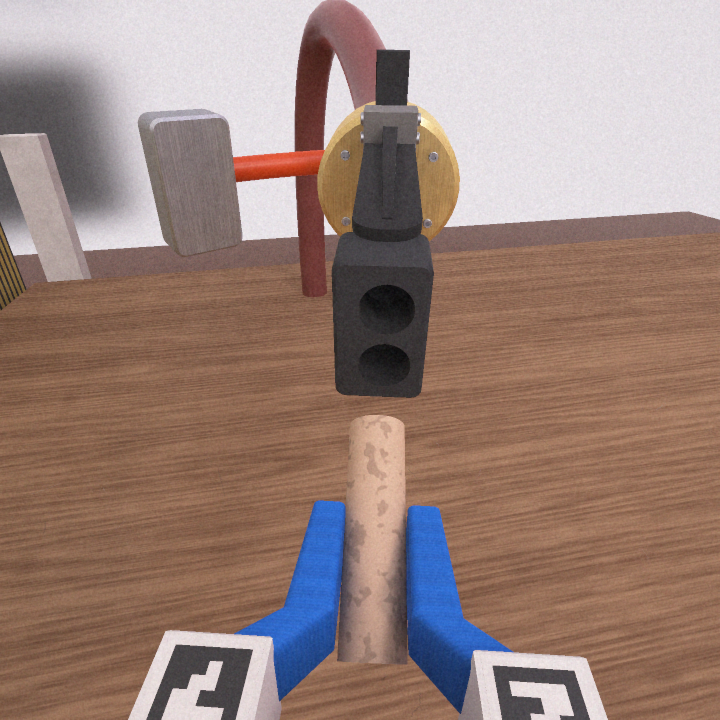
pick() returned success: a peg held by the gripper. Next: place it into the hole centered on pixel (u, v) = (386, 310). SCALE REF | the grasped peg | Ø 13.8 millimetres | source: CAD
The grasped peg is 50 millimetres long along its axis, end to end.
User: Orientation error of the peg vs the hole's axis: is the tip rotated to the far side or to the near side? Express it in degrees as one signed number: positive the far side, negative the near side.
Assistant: -22
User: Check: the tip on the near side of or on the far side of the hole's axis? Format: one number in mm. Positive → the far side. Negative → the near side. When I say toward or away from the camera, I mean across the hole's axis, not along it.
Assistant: 19
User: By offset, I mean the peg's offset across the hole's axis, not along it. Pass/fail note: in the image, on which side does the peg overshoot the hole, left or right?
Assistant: Left
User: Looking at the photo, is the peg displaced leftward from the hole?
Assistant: Yes
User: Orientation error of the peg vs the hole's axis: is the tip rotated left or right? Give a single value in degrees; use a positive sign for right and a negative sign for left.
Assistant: -1
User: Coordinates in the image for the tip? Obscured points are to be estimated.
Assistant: (377, 426)
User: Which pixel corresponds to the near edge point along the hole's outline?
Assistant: (387, 284)
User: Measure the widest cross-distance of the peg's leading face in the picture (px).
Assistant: 55 px
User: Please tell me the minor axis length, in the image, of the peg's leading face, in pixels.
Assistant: 22 px
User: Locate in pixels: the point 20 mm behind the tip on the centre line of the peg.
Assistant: (375, 507)
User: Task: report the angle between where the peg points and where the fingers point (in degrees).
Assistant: 29°
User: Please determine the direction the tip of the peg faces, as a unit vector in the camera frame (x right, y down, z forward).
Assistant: [0.04, -0.85, 0.53]
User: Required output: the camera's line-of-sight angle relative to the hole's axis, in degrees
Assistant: 30°
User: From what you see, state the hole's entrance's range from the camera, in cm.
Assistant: 12.9 cm
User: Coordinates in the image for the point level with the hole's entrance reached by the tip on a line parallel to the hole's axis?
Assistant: (379, 364)
